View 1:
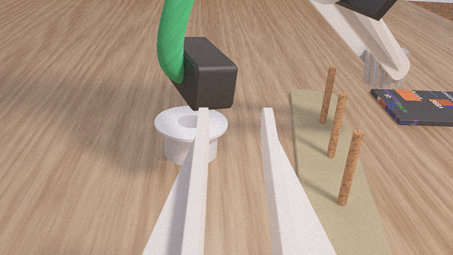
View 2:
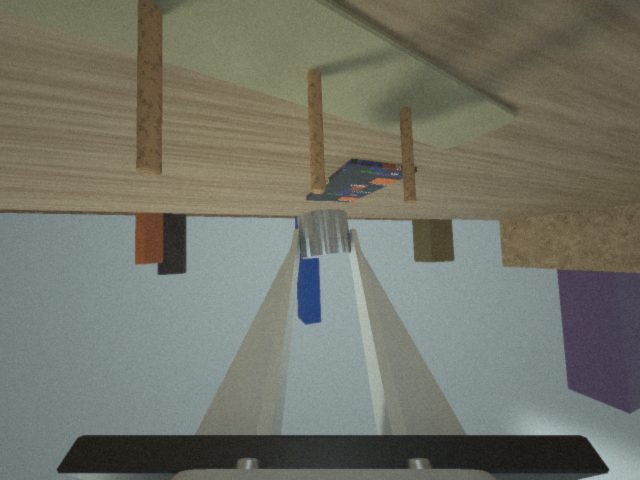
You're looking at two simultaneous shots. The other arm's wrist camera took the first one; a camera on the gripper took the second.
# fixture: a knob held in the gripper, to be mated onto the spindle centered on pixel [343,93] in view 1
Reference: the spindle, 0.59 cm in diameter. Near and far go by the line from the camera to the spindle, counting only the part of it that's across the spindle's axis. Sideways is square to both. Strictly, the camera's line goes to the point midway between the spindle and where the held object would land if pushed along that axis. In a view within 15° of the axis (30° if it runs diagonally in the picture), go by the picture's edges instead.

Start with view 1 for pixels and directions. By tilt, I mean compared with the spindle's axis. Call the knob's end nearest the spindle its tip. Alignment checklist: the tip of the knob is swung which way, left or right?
right
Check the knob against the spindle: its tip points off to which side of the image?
Right
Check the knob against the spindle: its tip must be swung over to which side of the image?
Left
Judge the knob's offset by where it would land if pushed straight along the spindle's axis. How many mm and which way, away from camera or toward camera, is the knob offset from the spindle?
25 mm away from the camera.
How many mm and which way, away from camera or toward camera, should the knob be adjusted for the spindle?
25 mm toward the camera.
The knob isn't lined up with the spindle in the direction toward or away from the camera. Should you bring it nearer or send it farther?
Nearer
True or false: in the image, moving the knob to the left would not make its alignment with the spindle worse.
True
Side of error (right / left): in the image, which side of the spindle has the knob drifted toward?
Right
